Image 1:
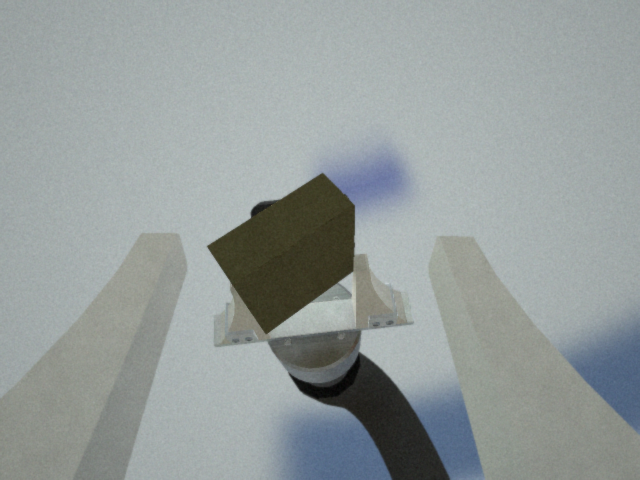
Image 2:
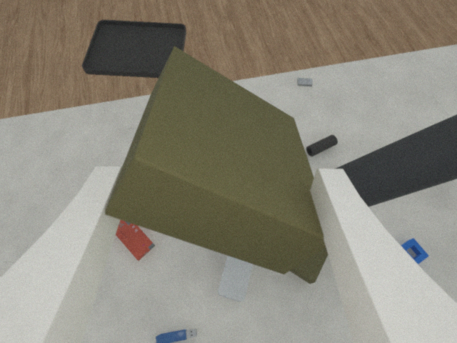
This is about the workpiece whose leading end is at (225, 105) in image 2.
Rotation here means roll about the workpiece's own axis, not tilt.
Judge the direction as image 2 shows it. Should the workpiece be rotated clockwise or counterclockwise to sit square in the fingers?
Counterclockwise
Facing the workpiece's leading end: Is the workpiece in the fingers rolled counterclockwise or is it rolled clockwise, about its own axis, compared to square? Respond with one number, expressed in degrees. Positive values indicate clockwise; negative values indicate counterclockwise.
-31
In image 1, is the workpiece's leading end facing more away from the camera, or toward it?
Toward
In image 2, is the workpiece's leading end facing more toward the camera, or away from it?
Away
